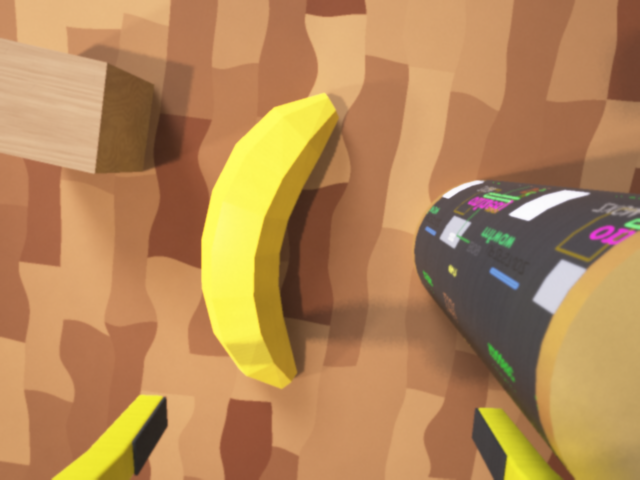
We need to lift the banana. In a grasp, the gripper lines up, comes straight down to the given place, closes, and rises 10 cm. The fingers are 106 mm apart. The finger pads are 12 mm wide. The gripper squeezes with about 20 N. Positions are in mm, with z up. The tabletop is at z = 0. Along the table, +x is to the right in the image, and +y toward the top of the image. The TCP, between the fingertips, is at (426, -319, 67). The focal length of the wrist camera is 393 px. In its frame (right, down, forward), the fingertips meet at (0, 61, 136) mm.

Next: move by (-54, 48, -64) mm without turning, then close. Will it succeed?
Yes.
